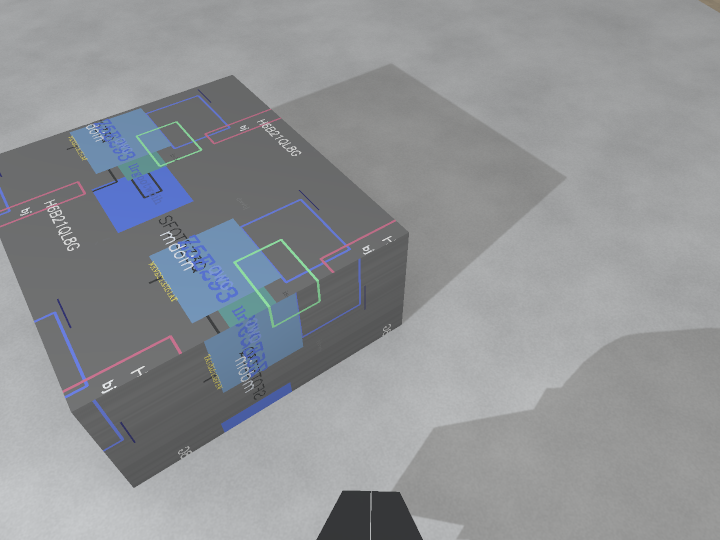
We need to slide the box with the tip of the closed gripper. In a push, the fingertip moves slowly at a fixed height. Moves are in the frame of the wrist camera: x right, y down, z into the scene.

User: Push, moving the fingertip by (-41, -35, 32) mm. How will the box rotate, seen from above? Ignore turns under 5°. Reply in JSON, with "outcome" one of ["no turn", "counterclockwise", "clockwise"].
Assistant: {"outcome": "no turn"}

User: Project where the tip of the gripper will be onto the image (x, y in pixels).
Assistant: (237, 353)

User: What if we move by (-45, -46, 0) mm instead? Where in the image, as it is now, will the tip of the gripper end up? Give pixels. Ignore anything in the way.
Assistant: (190, 329)

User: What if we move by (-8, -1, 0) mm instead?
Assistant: (340, 505)

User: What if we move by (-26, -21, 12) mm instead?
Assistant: (275, 414)
